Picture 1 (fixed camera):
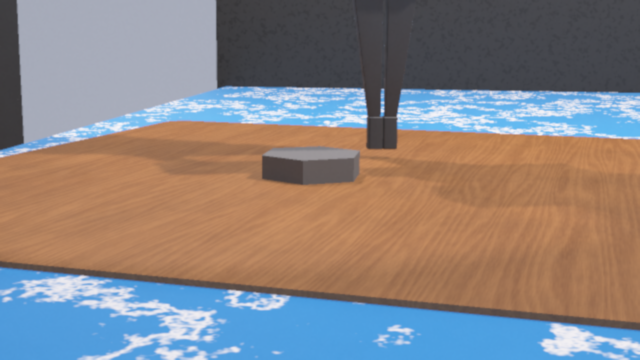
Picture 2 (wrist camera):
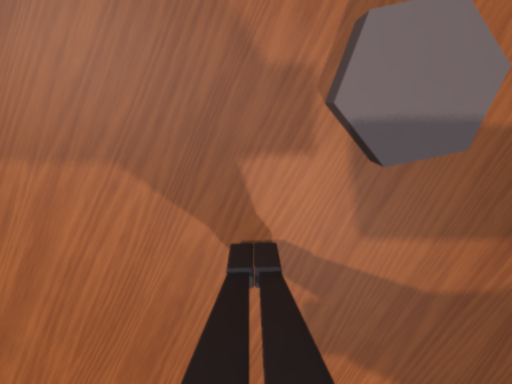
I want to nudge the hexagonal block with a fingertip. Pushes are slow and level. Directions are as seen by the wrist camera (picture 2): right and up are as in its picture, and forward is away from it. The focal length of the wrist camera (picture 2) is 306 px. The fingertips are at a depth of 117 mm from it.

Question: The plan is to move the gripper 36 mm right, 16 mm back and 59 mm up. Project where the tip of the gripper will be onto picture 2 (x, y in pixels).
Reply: (361, 80)

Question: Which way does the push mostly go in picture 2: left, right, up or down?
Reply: up

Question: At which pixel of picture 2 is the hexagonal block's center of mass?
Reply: (411, 85)

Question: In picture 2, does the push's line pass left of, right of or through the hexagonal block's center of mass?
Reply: Left of it

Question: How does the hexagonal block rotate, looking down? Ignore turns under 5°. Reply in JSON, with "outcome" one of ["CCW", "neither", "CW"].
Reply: {"outcome": "CW"}

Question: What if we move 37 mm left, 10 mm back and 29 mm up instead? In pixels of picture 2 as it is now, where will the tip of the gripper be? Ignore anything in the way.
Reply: (147, 172)

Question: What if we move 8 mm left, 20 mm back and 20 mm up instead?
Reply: (228, 201)
